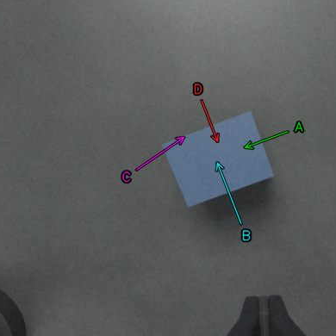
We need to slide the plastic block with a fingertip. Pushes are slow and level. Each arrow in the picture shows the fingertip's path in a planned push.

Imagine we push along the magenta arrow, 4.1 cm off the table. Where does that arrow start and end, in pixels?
From [136, 169] to [183, 137]

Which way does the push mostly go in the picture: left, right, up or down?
right

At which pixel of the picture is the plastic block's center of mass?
[221, 157]

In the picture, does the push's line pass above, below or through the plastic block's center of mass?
Above it

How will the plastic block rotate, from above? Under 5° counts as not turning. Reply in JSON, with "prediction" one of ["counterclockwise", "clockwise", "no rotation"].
{"prediction": "clockwise"}
